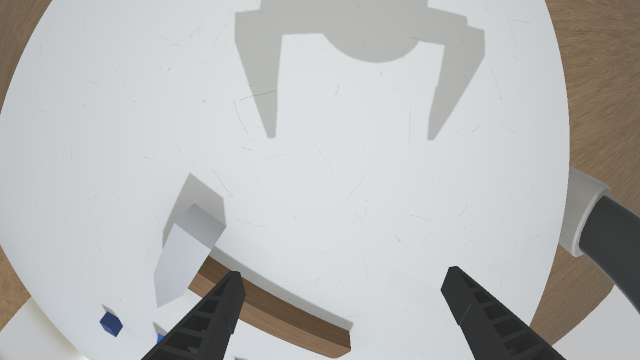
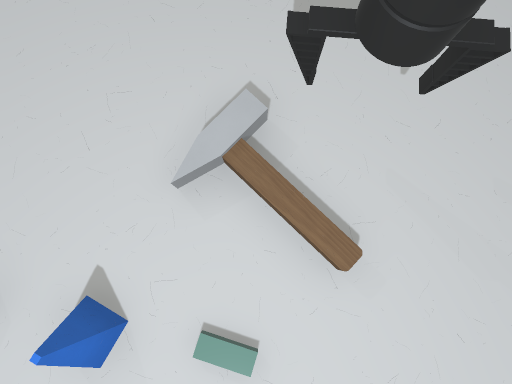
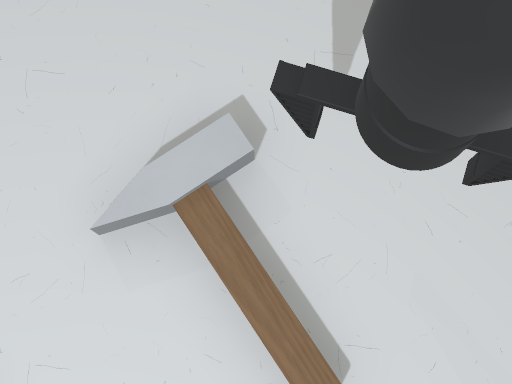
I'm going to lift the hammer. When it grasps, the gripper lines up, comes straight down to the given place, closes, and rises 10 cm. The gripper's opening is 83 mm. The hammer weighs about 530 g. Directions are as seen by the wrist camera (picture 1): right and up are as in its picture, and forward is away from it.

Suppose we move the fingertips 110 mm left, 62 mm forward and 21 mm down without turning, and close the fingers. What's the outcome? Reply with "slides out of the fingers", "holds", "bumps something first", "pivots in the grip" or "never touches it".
holds

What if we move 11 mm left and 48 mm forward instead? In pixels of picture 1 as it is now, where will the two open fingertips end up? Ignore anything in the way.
[249, 249] and [389, 250]

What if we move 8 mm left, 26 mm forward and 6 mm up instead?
[243, 250] and [409, 250]

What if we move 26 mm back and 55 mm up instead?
[209, 129] and [490, 135]

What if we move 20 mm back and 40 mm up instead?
[216, 184] and [480, 184]
